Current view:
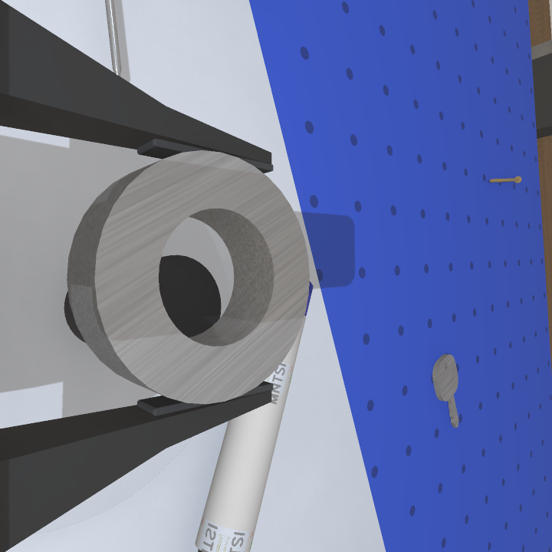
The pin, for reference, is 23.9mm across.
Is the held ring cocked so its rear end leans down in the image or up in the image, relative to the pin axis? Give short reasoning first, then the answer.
Leading end at (184, 277)
10 mm back along its center line: (208, 277)
If it were straight, that would be at (209, 275)
The difference has a component of 2.1 px down in the image
At about 4.74 px/mm, that's 2.1 / 4.74 = 0.4 mm
Its rear end leans asin(0.4 / 10) = 2° that way, so its leading end points up in the image
=> Down
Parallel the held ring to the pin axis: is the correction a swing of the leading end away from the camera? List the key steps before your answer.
Leading end at (184, 277)
10 mm back along its center line: (208, 277)
If it were straight, that would be at (209, 275)
The difference has a component of 1.6 px towards the camera
At about 3.93 px/mm, that's 1.6 / 3.93 = 0.4 mm
Its rear end leans asin(0.4 / 10) = 2° that way, so its leading end points away from the camera
=> No
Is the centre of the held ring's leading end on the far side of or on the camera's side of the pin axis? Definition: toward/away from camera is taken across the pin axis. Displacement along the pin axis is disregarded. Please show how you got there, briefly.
Leading end at (184, 277), pin at (179, 306)
Gap along the axis ≈ 1.6 mm
Pushed straight on, it lands at (180, 277)
Its miss has a component of 2.4 px away from the camera
Scale that way ≈ 3.81 px/mm
Offset = 2.4 / 3.81 = 0.6 mm
=> Far side
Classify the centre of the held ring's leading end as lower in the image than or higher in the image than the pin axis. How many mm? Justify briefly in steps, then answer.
Leading end at (184, 277), pin at (179, 306)
Gap along the axis ≈ 1.6 mm
Pushed straight on, it lands at (180, 277)
Its miss has a component of 29.3 px up in the image
Scale that way ≈ 4.35 px/mm
Offset = 29.3 / 4.35 = 6.7 mm
=> Higher, 6.7 mm
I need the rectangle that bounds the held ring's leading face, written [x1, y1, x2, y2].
[67, 165, 267, 388]
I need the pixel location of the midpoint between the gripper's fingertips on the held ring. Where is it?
(263, 277)
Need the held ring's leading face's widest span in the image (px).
224 px
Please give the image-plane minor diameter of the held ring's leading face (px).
200 px
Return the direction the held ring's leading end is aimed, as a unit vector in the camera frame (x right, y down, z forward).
[-0.66, 0.00, 0.75]
